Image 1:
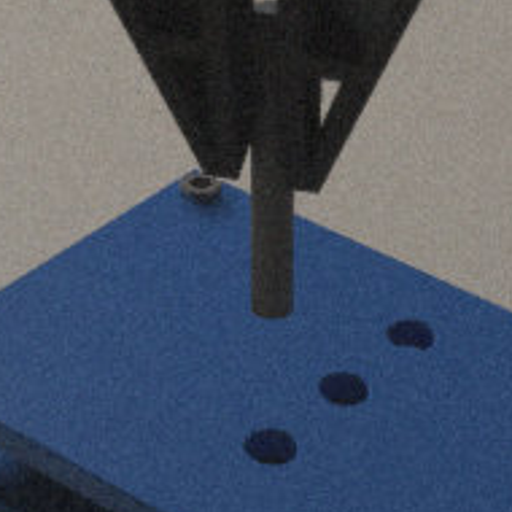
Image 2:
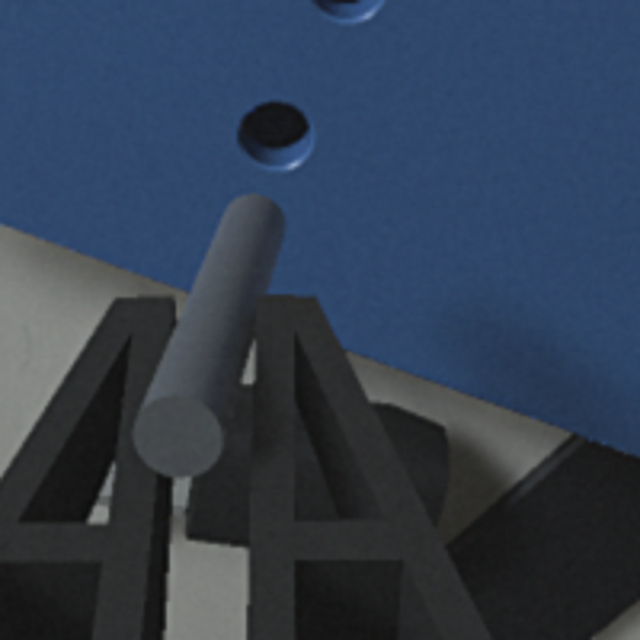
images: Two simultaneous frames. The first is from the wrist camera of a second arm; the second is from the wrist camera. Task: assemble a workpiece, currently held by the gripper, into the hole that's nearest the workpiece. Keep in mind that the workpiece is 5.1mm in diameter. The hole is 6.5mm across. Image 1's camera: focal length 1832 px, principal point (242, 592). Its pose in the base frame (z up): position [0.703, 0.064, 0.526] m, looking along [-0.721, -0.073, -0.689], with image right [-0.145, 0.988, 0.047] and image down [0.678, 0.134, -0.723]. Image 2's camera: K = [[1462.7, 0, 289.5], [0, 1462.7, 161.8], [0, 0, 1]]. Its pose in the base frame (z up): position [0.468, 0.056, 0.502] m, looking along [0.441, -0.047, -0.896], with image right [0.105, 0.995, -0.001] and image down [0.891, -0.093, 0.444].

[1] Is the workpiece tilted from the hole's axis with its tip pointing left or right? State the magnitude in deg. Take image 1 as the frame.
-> right, 4°
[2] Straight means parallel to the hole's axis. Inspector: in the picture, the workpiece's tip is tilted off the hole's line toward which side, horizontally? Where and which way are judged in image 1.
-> Right
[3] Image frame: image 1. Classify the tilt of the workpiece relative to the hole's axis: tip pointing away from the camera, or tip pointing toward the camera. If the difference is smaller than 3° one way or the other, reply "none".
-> toward
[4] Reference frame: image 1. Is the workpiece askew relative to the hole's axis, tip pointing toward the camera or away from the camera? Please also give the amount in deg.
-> toward, 10°
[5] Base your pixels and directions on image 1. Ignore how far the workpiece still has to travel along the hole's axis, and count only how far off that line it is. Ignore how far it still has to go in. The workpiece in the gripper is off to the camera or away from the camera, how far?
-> Away from the camera, 1.7 mm.
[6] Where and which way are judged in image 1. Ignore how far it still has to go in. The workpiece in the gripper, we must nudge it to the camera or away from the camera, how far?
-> To the camera, 1.7 mm.
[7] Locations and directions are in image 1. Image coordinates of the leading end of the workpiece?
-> (272, 310)
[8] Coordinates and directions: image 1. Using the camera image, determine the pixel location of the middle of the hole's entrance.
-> (272, 446)
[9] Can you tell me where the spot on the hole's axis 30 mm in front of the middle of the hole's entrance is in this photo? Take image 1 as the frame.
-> (287, 241)
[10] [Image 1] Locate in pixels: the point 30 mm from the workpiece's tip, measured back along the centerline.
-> (272, 58)
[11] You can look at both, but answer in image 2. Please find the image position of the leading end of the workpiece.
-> (254, 224)
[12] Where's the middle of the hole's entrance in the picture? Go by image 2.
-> (276, 136)
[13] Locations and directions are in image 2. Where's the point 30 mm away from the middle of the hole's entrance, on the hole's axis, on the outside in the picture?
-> (272, 313)
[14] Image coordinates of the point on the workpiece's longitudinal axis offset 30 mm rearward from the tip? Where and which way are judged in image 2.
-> (193, 392)
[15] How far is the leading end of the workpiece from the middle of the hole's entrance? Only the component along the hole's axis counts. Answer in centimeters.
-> 1.93 cm
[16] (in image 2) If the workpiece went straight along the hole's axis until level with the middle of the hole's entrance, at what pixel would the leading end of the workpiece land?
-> (259, 122)
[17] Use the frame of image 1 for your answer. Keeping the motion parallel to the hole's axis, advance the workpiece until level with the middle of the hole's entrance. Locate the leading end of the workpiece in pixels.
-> (263, 437)
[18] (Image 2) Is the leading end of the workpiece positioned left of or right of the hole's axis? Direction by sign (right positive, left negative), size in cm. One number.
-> -0.16
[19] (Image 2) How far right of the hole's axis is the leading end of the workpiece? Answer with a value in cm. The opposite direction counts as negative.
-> -0.16
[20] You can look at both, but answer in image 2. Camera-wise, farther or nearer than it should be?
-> Nearer
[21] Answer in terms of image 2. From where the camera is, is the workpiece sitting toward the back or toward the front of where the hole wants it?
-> front
